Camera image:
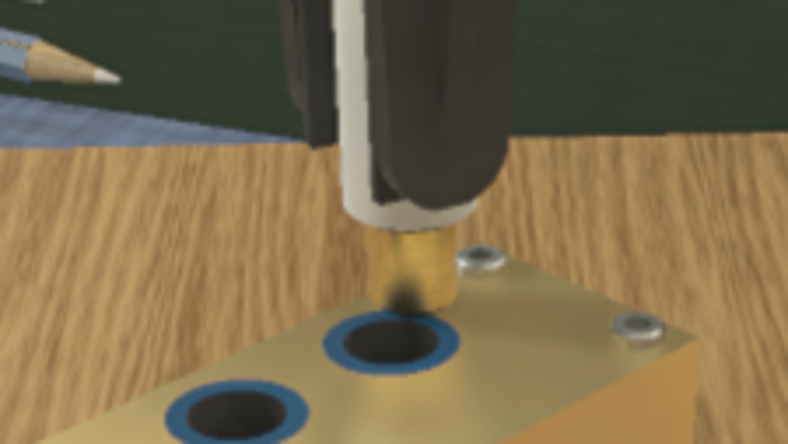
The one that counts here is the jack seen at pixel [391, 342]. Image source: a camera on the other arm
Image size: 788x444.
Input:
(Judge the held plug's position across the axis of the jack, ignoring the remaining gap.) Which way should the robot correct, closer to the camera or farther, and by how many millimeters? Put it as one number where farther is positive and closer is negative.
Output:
-9.7 mm

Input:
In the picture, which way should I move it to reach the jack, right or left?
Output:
left
